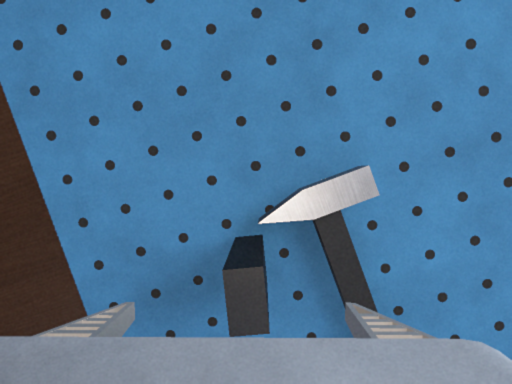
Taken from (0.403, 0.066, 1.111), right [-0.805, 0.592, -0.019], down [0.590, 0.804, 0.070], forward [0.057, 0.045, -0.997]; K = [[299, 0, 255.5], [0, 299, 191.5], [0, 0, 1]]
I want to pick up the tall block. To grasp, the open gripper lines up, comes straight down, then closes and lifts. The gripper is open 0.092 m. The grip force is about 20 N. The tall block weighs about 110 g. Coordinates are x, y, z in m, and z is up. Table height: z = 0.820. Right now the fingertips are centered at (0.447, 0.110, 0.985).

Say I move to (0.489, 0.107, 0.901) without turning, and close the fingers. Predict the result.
A finger hits the tall block on the way in.
